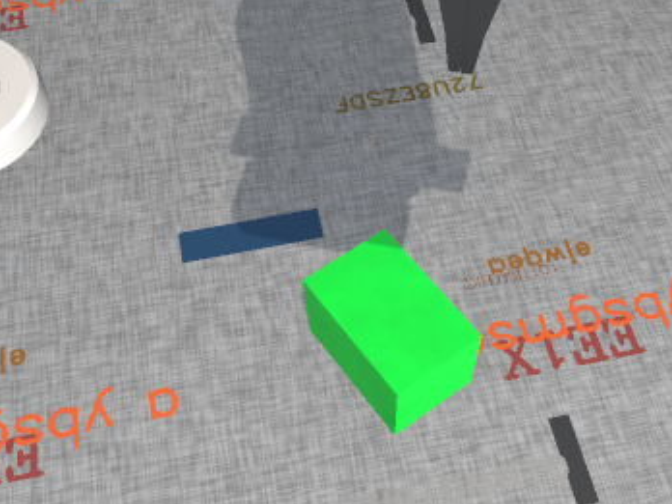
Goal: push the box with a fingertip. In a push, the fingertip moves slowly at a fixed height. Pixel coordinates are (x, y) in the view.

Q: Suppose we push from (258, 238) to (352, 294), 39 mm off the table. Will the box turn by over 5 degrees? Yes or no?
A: No
